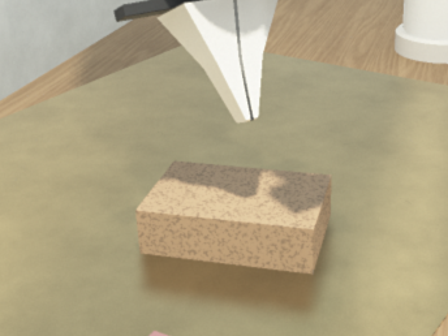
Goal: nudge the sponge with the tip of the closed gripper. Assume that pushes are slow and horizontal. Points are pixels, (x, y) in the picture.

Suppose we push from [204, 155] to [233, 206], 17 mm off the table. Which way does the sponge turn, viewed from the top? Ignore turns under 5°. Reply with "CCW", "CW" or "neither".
CCW
